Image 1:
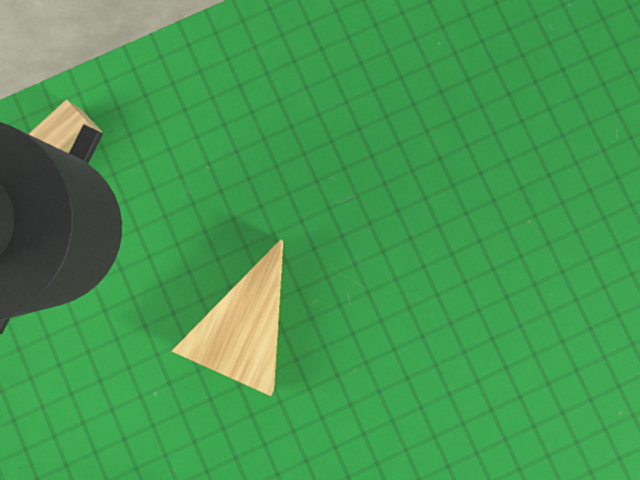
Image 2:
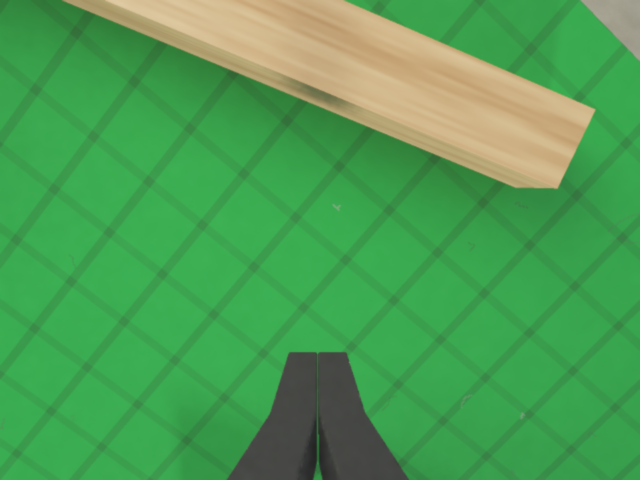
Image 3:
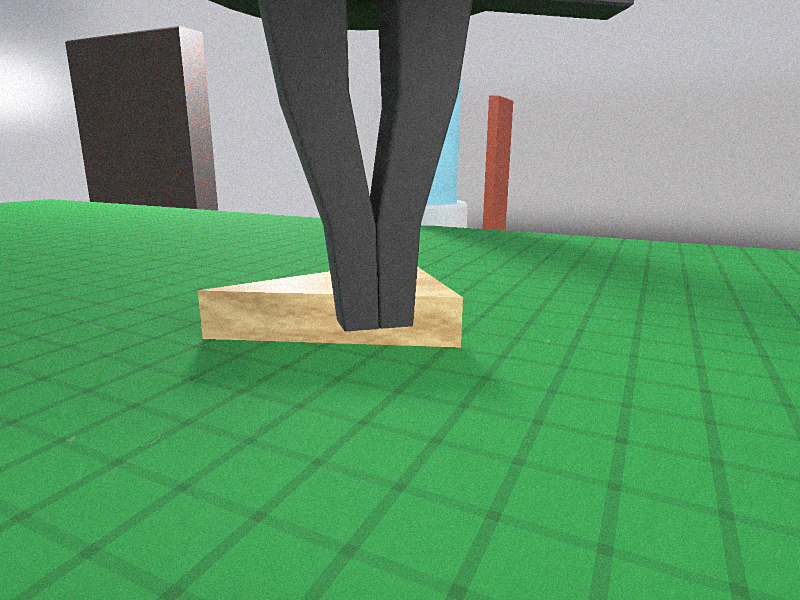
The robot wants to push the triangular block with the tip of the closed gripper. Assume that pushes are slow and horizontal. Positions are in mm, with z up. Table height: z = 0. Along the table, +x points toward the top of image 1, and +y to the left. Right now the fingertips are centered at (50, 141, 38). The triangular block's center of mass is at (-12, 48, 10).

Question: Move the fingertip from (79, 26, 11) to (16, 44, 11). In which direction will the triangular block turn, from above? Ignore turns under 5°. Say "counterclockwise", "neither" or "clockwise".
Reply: clockwise
